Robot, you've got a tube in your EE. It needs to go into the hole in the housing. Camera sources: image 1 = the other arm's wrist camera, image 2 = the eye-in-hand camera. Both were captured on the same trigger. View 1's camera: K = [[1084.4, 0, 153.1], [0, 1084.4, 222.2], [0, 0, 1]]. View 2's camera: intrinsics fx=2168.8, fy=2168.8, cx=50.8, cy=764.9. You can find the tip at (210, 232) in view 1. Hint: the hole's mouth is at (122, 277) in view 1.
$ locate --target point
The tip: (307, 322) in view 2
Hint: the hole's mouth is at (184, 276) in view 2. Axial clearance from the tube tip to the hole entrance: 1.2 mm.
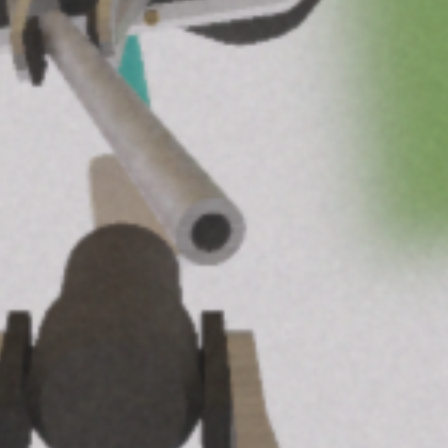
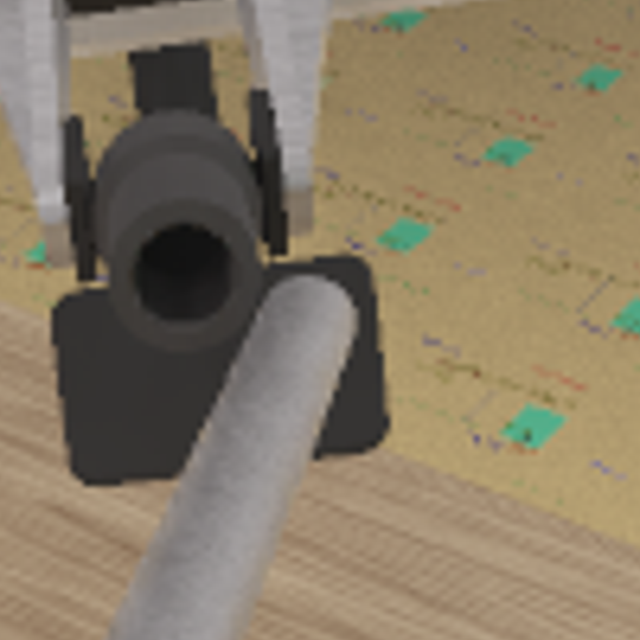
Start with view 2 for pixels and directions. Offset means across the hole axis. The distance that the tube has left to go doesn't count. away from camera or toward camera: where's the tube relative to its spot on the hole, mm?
away from camera, 6.7 mm
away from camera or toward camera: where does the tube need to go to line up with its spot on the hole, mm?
toward camera, 6.7 mm
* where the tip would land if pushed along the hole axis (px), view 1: (211, 235)
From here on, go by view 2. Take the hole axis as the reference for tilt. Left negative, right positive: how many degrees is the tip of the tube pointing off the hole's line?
13°
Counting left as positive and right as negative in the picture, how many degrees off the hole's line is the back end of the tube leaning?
13°
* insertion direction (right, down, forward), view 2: [0.02, -0.48, 0.88]
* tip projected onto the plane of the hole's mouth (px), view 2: (306, 318)
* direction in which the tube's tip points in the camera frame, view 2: [0.24, -0.52, 0.82]
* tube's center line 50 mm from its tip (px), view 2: (213, 549)
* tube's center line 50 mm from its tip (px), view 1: (128, 125)
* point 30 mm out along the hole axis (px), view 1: (127, 201)
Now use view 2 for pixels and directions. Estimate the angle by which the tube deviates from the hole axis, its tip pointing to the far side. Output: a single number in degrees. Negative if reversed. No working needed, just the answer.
0
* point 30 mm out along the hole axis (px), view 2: (197, 379)
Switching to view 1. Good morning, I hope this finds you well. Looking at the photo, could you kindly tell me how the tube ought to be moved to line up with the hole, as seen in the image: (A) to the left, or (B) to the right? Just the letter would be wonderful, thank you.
A
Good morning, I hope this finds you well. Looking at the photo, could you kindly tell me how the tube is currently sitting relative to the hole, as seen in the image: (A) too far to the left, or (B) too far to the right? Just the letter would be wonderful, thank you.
B
